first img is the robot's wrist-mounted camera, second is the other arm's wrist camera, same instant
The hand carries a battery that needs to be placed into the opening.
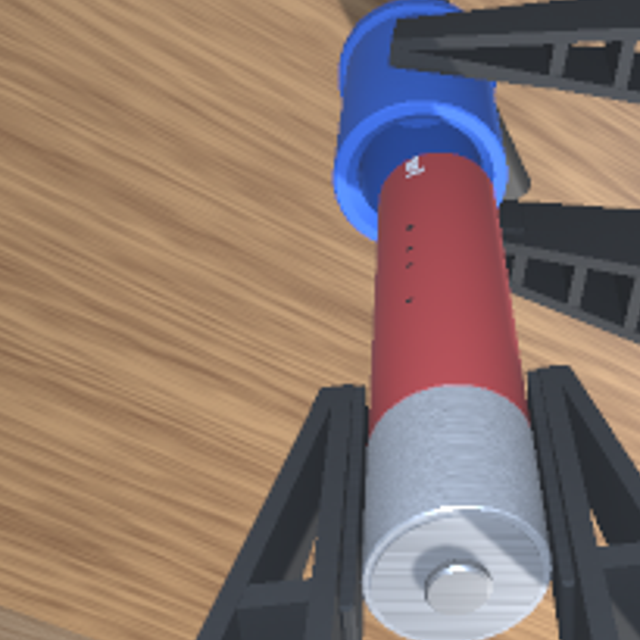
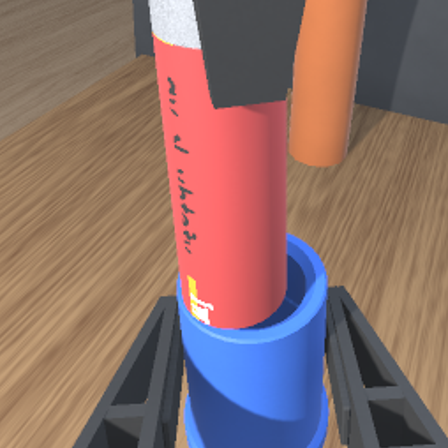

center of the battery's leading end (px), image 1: x=437, y=202
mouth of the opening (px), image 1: x=420, y=179
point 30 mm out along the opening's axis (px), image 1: x=424, y=305
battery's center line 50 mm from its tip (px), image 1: x=451, y=455
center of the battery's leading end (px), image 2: x=234, y=286
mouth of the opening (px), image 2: x=252, y=277
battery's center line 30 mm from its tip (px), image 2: x=226, y=142
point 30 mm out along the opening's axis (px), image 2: x=247, y=136
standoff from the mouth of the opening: 1 mm
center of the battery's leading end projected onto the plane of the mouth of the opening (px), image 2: x=234, y=290
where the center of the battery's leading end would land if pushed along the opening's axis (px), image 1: x=437, y=198
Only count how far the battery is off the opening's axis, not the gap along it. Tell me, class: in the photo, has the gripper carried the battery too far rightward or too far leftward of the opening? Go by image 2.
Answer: It has carried it too far leftward.
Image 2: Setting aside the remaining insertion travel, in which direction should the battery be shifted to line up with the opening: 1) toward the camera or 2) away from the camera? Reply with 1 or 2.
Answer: 2
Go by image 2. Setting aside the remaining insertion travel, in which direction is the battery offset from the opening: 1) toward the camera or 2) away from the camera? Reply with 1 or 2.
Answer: 1
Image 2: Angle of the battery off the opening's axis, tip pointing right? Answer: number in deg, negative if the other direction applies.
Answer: 0.0
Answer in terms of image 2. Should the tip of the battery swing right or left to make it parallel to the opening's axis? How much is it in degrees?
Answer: 0.0 deg
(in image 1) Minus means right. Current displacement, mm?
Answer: -2 mm
